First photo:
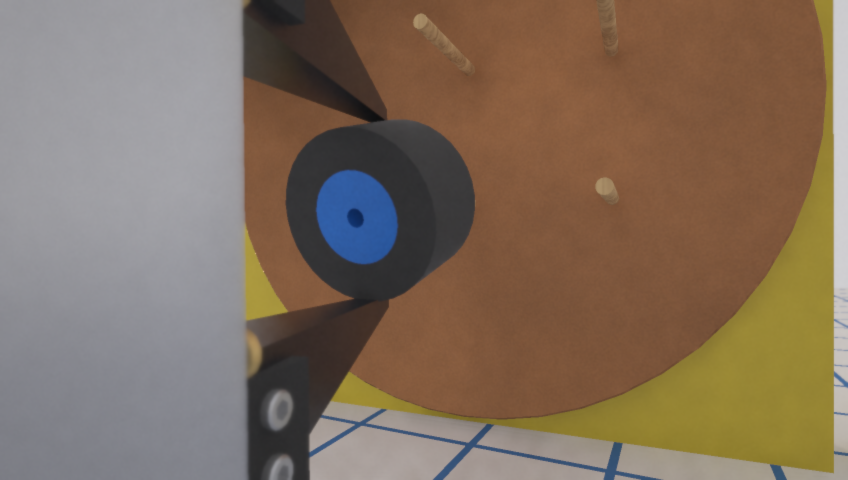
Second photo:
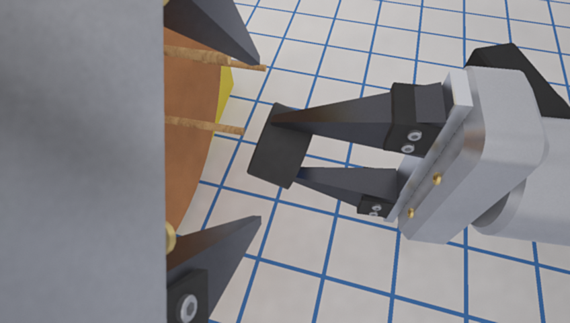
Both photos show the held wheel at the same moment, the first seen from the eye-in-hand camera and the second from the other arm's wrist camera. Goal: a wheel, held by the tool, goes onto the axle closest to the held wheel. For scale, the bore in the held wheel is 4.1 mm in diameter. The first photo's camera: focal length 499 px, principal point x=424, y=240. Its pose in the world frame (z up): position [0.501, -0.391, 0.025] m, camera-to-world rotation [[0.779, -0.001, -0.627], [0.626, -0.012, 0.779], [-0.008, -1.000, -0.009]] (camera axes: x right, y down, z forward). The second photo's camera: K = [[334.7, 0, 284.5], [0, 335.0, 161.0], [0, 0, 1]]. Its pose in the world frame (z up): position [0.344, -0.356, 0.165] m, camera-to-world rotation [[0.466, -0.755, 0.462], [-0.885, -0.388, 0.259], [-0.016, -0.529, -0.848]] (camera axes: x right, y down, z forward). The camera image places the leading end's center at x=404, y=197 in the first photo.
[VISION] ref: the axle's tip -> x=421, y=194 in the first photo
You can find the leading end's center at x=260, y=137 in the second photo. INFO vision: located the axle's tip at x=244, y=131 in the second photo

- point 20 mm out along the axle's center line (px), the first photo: x=385, y=187
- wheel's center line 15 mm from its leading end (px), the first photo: x=371, y=211
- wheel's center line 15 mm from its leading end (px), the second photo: x=289, y=149
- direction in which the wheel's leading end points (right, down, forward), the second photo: [-0.93, -0.37, -0.07]
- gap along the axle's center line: 8.3 mm
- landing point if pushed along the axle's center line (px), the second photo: x=243, y=134
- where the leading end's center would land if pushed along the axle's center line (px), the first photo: x=418, y=199
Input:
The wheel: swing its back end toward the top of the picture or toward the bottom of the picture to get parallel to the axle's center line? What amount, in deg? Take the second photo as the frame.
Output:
up, 13°
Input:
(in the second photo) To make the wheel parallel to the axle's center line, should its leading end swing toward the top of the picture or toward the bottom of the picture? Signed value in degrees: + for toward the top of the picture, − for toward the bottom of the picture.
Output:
-13
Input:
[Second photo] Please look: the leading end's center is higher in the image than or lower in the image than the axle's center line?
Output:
lower
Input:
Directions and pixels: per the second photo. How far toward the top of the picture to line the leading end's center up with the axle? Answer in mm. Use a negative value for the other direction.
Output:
1.4
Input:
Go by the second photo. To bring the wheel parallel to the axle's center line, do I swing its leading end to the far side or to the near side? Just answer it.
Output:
far side
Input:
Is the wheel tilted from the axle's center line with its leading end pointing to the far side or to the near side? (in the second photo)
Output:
near side
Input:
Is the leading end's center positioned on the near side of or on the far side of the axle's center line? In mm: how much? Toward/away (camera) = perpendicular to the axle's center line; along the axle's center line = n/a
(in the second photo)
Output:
far side, 0.5 mm
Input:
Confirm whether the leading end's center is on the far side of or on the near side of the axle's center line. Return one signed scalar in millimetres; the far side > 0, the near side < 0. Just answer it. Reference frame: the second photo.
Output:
0.5
